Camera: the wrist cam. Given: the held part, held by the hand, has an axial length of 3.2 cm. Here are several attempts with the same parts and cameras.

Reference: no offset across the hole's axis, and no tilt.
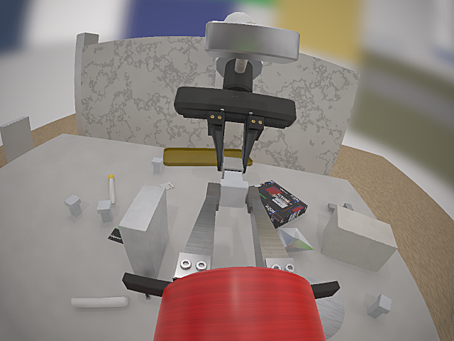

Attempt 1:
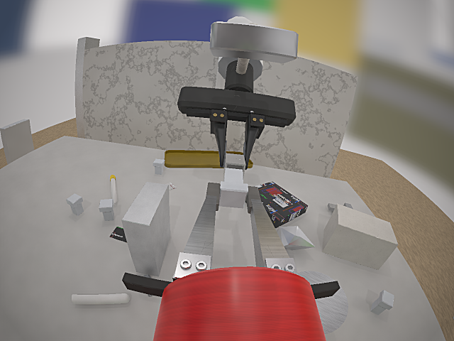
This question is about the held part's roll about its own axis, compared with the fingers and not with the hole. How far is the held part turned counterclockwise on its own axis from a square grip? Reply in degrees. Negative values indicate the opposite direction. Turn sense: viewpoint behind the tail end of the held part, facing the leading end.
0
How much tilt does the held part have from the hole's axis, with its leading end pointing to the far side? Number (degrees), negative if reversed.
-14
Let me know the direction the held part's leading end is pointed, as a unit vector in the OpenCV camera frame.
[0.03, -0.65, 0.76]

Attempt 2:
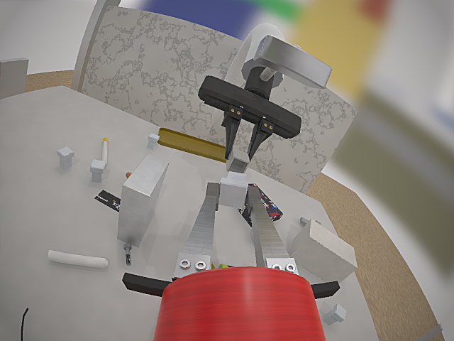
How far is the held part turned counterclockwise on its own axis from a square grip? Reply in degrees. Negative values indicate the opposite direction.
0
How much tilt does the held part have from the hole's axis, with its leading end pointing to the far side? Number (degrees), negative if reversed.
6
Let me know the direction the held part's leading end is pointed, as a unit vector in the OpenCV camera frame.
[0.17, -0.39, 0.90]

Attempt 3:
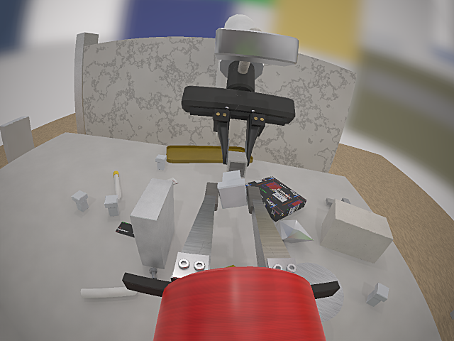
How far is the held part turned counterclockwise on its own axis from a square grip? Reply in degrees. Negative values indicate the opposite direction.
16
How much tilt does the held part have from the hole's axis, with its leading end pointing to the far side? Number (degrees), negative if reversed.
0
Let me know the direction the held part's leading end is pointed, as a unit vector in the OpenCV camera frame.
[0.00, -0.47, 0.88]

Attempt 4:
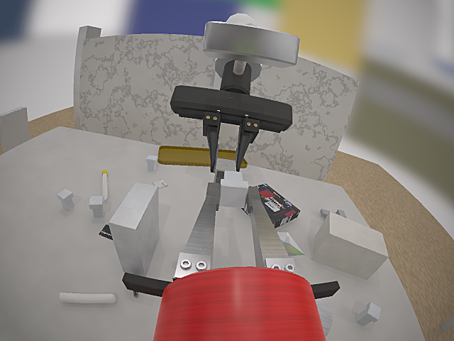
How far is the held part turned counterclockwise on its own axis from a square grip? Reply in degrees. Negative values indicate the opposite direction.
0
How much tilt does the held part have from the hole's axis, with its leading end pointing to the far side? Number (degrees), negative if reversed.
0
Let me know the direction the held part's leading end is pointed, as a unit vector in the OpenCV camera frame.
[0.00, -0.47, 0.88]
